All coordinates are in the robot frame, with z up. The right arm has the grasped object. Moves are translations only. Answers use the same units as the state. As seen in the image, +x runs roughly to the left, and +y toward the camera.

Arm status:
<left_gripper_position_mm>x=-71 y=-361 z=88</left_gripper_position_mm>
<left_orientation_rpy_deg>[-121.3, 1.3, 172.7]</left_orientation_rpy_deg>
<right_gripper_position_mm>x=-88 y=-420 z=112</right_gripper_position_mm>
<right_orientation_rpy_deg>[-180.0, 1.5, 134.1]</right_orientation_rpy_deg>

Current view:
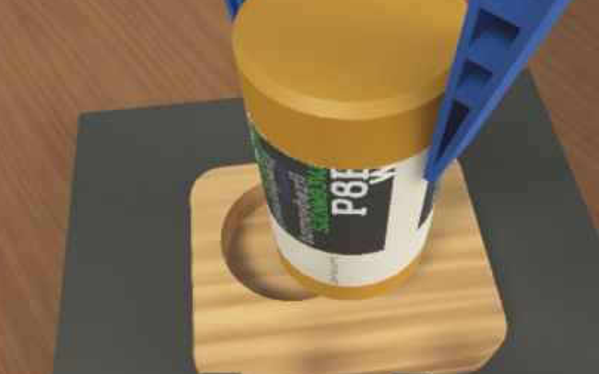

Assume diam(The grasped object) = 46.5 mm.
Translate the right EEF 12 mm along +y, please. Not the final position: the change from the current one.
x=0 y=12 z=0

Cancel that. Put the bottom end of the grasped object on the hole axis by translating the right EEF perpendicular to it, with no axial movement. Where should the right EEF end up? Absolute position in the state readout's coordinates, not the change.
x=-71 y=-429 z=112
